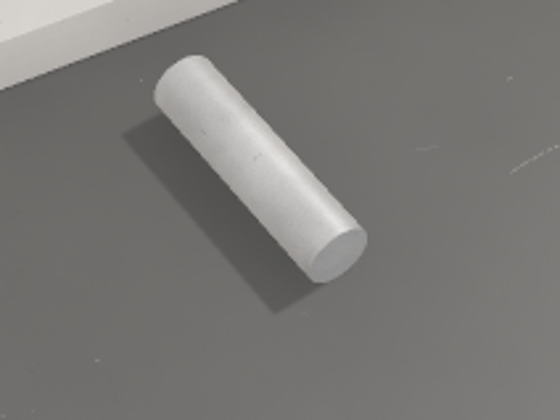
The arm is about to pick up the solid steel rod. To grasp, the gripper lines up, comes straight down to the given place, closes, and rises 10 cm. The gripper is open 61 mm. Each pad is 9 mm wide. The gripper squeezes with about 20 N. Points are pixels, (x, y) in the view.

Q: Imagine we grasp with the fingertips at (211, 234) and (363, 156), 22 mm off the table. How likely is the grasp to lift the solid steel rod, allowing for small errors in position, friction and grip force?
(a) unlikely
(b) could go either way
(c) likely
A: a
